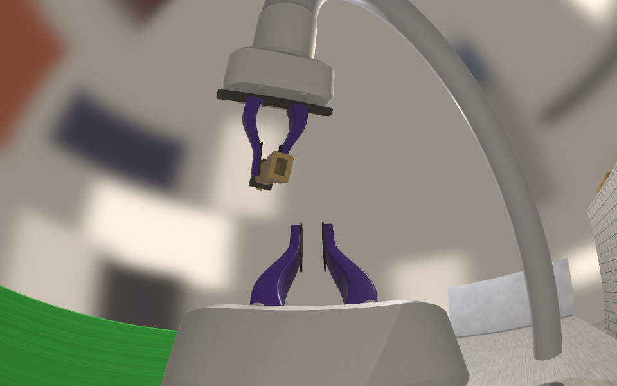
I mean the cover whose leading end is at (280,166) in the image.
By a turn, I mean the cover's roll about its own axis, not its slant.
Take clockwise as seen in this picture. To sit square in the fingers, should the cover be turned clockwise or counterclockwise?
counterclockwise
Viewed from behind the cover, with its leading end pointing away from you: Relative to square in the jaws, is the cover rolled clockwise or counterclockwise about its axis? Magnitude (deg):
counterclockwise, 8.0°
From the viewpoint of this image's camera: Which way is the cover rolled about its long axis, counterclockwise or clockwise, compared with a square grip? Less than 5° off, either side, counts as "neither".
clockwise
